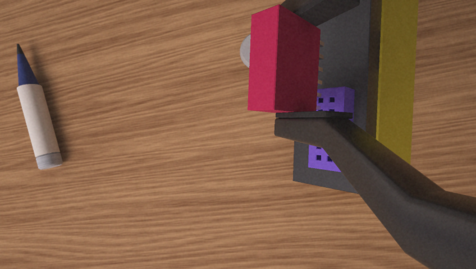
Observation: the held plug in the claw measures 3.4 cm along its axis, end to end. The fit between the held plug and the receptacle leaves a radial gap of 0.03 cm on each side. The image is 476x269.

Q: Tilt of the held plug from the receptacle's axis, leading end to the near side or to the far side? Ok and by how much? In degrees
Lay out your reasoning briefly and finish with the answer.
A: If it were straight, the held plug would be seen about 30° from end-on
It's seen about 30° from end-on
Its back end leans 30 - 30 = 0°
So: 0°

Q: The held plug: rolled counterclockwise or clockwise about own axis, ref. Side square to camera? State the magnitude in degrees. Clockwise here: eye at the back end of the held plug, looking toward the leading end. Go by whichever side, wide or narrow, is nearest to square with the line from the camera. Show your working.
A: Across its leading end, its midline runs from (313, 110) to (316, 44)
Square to the camera, that would run from (302, 107) to (328, 44)
So it's rolled about 22° counterclockwise
So: counterclockwise, 22°

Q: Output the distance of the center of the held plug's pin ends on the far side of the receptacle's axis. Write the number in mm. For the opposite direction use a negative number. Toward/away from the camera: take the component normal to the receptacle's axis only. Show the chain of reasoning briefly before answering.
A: Leading end at (314, 77), receptacle at (325, 129)
Gap along the axis ≈ 8.0 mm
Pushed straight in, it lands at (323, 80)
Its miss has a component of 12.4 px to the far side
Scale that way ≈ 2.16 px/mm
Offset = 12.4 / 2.16 = 5.7 mm
So: 5.7

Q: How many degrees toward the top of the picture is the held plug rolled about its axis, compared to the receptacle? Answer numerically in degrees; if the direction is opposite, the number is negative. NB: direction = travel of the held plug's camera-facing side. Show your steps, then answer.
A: Across its leading end, its midline runs from (313, 110) to (316, 44)
Matched to the receptacle, that would run from (313, 109) to (316, 44)
So it's rolled about 1° toward the bottom of the picture
So: -1
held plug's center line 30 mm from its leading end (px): (269, 62)
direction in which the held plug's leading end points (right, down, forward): [0.72, 0.00, 0.70]
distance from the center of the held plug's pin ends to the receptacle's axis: 21.3 mm
